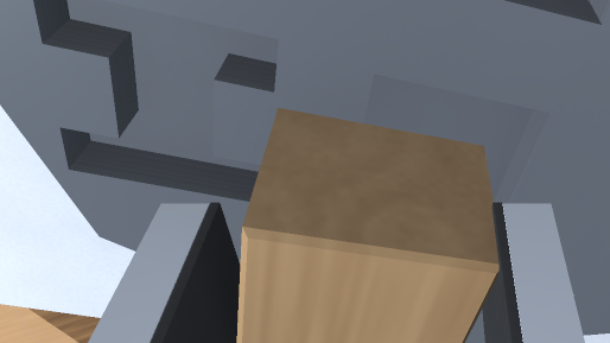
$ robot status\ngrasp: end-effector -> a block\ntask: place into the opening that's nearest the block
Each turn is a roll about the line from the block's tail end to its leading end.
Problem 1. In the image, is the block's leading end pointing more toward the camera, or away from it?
Away

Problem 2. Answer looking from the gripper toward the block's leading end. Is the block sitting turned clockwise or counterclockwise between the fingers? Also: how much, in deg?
Clockwise, 14 degrees

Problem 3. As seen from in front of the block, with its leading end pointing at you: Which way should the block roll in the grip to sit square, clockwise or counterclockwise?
Clockwise

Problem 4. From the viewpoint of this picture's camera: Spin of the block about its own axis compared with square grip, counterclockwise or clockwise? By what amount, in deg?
Clockwise, 14 degrees
